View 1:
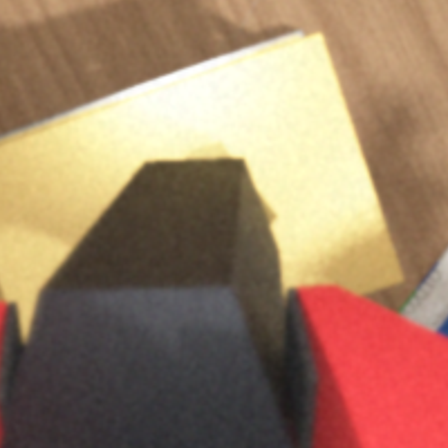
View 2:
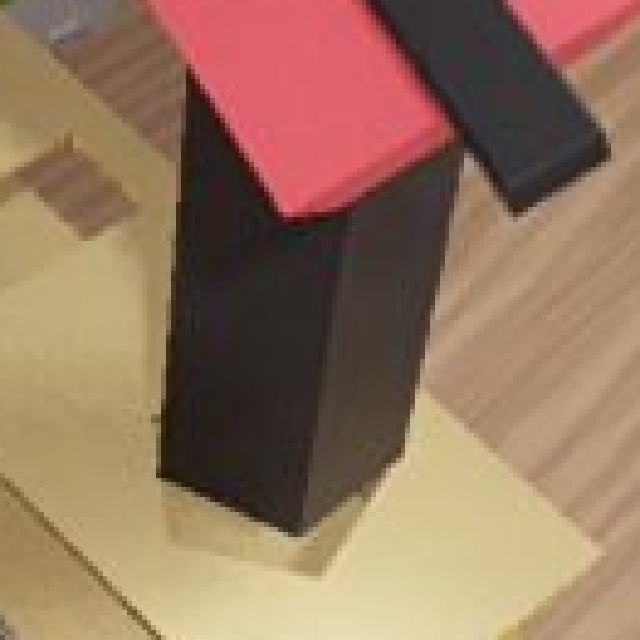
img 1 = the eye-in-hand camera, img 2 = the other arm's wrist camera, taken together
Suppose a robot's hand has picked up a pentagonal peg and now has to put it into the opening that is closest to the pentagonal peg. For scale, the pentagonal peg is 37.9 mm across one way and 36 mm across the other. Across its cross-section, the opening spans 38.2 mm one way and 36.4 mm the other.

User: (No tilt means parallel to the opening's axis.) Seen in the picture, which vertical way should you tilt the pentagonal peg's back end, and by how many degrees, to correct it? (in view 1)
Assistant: Up, 2°

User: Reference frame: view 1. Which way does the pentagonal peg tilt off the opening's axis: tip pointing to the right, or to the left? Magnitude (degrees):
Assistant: 6° right

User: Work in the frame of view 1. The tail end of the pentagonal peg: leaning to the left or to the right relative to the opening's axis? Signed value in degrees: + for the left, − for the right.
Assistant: 6
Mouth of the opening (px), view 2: [263, 476]

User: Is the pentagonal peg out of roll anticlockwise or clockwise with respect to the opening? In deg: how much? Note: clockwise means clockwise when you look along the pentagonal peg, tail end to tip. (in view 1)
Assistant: 16° clockwise
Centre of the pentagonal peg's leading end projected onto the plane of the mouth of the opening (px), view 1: [196, 217]
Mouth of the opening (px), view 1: [196, 217]
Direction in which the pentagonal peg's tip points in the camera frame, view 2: [-0.08, 0.65, 0.75]
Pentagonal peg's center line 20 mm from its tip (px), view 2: [286, 345]
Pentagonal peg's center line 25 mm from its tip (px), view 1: [189, 252]
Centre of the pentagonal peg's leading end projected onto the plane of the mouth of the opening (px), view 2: [263, 476]
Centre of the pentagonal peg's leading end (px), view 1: [197, 225]
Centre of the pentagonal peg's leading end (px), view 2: [274, 436]
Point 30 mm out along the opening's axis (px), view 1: [200, 242]
